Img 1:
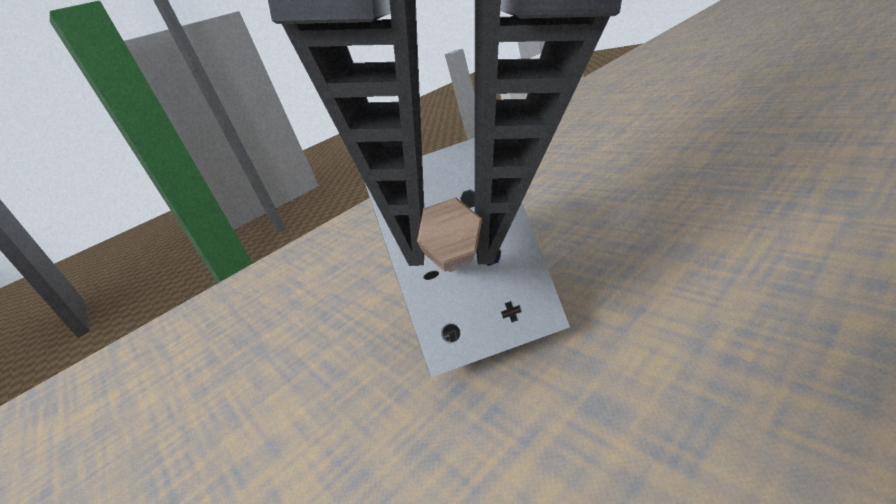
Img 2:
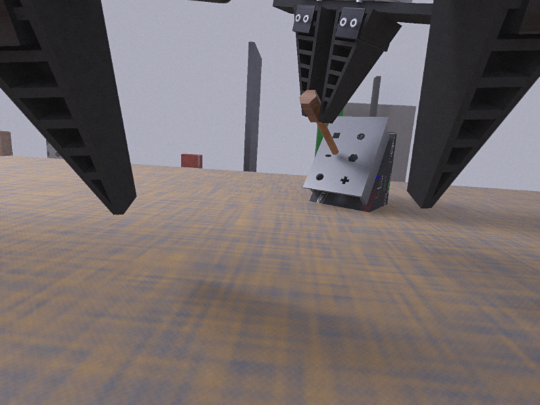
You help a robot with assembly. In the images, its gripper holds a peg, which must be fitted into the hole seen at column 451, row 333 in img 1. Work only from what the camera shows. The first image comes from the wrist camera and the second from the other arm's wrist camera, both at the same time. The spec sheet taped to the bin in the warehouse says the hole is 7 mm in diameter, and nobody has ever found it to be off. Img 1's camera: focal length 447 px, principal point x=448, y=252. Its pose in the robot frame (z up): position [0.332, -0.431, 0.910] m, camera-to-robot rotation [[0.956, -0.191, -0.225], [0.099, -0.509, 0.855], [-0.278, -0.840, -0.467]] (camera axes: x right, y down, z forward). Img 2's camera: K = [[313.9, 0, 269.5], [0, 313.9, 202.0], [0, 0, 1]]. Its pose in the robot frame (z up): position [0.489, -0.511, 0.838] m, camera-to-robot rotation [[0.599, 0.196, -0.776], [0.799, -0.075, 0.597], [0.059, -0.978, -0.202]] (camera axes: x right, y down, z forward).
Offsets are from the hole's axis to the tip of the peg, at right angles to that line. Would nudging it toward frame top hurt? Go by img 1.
Yes
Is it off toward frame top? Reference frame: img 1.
Yes
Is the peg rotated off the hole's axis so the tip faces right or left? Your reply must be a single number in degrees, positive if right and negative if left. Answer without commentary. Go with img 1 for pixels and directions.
0
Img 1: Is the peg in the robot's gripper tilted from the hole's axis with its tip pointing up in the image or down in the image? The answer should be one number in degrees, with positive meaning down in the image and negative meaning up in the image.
0
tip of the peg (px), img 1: x=450, y=263
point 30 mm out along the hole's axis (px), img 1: x=451, y=338
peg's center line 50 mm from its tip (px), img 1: x=450, y=243
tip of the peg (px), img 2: x=335, y=152
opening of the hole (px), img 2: x=319, y=176
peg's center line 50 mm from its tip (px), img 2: x=316, y=115
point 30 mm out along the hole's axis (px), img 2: x=308, y=158
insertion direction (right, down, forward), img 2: [0.45, 0.45, 0.77]
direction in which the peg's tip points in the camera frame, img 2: [0.45, 0.45, 0.77]
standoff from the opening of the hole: 5 mm
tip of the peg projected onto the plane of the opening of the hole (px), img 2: x=337, y=155
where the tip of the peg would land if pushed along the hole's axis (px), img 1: x=450, y=264
